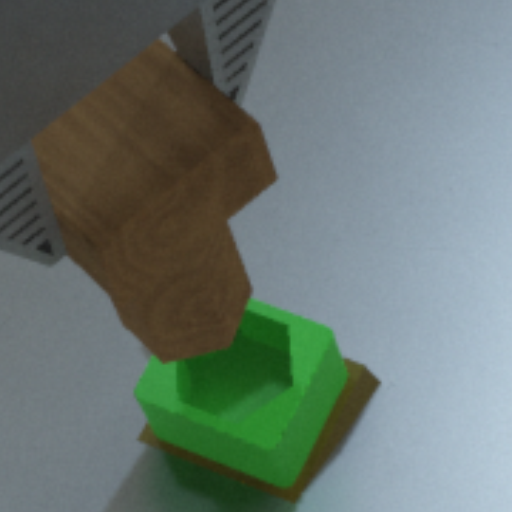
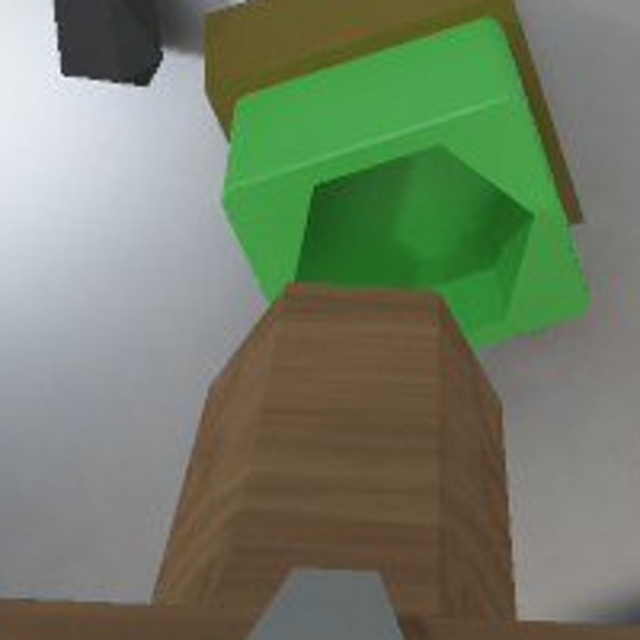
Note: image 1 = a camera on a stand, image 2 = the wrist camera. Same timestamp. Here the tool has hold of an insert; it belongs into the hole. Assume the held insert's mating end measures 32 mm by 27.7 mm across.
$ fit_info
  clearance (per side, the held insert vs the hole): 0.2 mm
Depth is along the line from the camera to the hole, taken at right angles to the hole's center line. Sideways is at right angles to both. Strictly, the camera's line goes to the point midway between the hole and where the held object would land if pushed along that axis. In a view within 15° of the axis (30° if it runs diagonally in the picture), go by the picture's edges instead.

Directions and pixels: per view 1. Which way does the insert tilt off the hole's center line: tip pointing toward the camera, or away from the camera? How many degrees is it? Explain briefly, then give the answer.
If it were straight, the insert would be seen about 29° from end-on
It's seen about 35° from end-on
Its tail end leans 35 - 29 = 6° away from the camera, so its tip points toward the camera
So: toward, 6 degrees

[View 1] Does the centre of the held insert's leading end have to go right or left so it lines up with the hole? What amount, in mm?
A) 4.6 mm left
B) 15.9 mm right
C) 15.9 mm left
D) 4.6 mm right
D

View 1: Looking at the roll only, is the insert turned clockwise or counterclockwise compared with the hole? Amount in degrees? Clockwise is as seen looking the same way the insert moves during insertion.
clockwise, 22 degrees

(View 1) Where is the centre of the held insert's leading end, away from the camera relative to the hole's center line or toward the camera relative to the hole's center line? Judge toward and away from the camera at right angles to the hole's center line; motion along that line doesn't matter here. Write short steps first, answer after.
View 1: tip at [188, 309], hole at [233, 362]
View 2: tip at [356, 387], hole at [412, 254]
Let g be the gap along the axis, d the offset away from view 1's camera, and s the offset to the right in view 1
s ≈ -4.6 mm
In view 1 it looks 15.6 mm out along the axis: 0.47 g + 0.89 d + 0.01 s = 15.6
In view 2 it looks 13.5 mm out along the axis: 0.58 g - 0.39 d - 0.72 s = 13.5
Solving: g = 21.7 mm, d = 6.1 mm
So: away
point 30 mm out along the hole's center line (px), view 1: [208, 307]
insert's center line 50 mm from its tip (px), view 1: [139, 190]
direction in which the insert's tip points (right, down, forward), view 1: [0.24, 0.56, 0.79]
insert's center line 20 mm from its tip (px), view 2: [343, 522]
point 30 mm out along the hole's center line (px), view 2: [430, 424]
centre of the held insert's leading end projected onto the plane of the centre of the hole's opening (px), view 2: [353, 269]
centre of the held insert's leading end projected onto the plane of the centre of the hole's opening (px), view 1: [206, 349]
